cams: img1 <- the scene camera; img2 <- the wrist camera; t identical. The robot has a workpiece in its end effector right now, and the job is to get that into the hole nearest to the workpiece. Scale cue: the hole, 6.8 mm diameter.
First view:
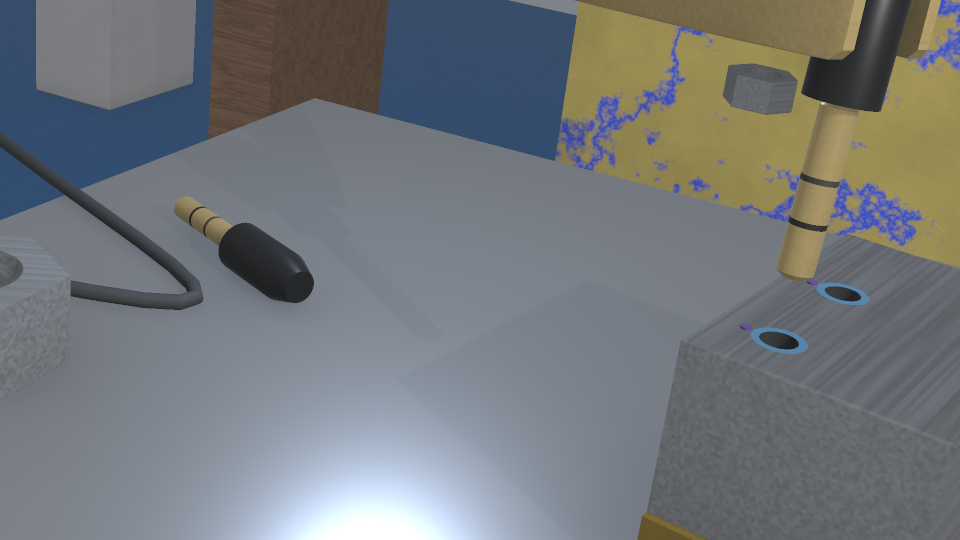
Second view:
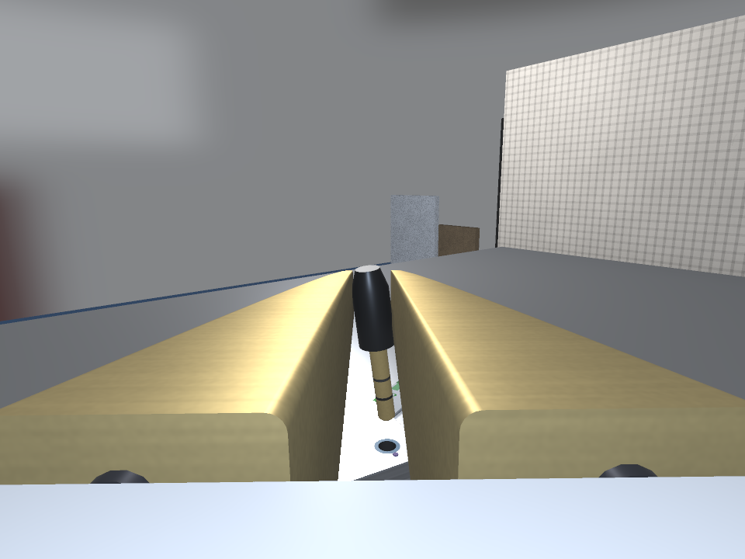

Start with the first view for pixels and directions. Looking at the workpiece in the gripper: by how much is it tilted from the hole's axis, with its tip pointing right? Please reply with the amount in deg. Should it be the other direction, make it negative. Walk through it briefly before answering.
Tip at [793, 276]
30 mm back along its center line: [840, 101]
If it were straight, that would be at [833, 104]
The difference has a component of 6.9 px right
At about 6.43 px/mm, that's 6.9 / 6.43 = 1.1 mm
Its rear end leans asin(1.1 / 30) = 2° that way, so its tip points left
Answer: -2

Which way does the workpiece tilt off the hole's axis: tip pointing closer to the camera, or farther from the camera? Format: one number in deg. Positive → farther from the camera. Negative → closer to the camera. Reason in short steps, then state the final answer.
Tip at [793, 276]
30 mm back along its center line: [840, 101]
If it were straight, that would be at [833, 104]
The difference has a component of 5.7 px farther from the camera
At about 1.52 px/mm, that's 5.7 / 1.52 = 3.8 mm
Its rear end leans asin(3.8 / 30) = 7° that way, so its tip points closer to the camera
Answer: -7

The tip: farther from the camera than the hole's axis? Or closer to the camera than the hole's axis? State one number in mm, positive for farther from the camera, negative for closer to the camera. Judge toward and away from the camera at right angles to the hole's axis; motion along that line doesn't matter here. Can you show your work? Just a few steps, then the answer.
The first view: tip at [793, 276], hole at [778, 340]
The second view: tip at [386, 417], hole at [387, 446]
Let g be the gap along the axis, d the offset away from the first view's camera, and s the offset to the right in the first view
s ≈ 0.0 mm
In the first view it looks 10.9 mm out along the axis: 0.92 g + 0.4 d = 10.9
In the second view it looks 9.9 mm out along the axis: 0.84 g - 0.4 d + 0.36 s = 9.9
Solving: g = 11.8 mm, d = 0.1 mm
Answer: 0.1
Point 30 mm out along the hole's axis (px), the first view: [817, 174]
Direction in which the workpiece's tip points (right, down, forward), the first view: [-0.19, 0.94, 0.28]
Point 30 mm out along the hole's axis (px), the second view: [386, 371]
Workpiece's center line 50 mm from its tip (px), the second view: [370, 289]
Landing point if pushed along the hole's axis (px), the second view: [387, 446]
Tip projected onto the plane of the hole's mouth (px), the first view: [778, 340]
